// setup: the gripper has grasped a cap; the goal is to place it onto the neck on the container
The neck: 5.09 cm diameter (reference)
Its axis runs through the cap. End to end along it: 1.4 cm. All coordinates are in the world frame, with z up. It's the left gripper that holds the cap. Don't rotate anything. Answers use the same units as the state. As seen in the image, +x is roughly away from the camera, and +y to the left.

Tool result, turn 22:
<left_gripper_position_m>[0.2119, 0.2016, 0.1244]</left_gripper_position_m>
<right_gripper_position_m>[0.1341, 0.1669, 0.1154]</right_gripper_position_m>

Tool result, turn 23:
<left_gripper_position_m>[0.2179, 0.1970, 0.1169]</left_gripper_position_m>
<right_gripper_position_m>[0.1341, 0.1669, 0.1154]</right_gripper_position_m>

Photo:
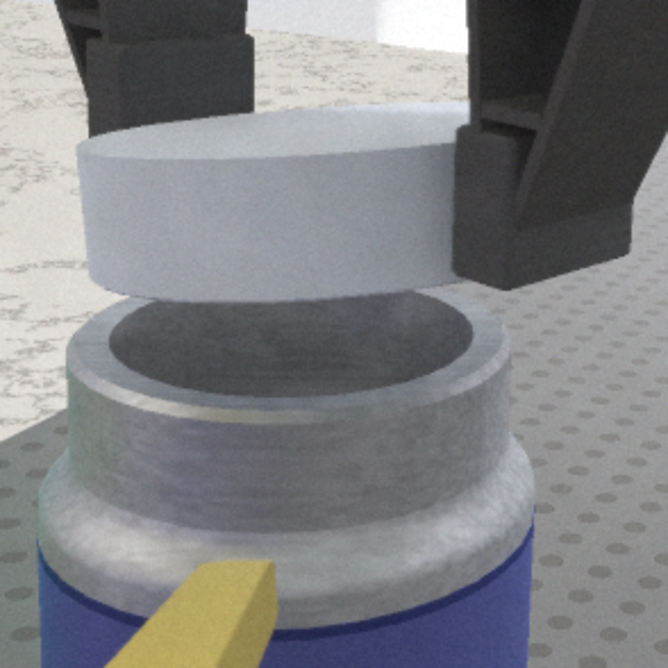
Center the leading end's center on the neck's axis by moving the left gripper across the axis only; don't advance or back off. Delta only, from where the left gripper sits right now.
[0.0038, 0.0055, 0.0000]
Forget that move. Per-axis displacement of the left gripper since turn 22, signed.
[0.0060, -0.0046, -0.0075]
